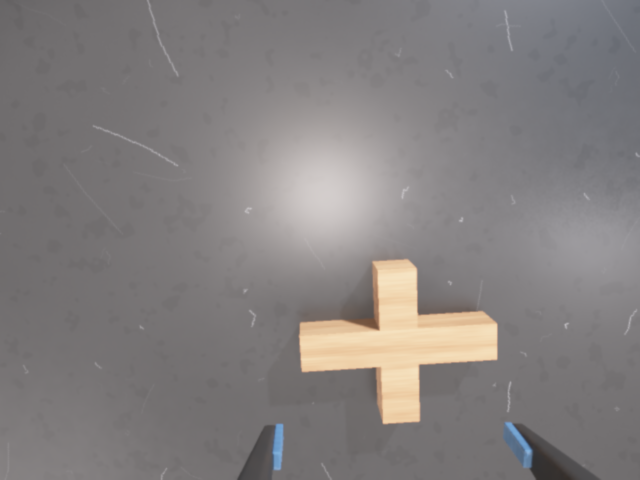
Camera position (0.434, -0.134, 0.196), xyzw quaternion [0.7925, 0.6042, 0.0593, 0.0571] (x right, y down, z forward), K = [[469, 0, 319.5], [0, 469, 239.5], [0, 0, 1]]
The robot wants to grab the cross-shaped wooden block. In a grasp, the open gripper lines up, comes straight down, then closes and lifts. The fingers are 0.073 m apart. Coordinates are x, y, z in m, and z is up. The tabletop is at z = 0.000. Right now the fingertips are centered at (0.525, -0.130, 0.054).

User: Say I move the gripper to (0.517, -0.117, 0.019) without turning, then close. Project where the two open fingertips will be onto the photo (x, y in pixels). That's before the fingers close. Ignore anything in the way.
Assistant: (313, 355) and (493, 354)

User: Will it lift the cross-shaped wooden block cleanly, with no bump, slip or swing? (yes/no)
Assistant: no

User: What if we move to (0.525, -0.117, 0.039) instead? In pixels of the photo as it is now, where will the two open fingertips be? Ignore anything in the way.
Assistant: (320, 399) and (521, 398)

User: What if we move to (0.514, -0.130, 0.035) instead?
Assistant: (277, 375) and (475, 374)
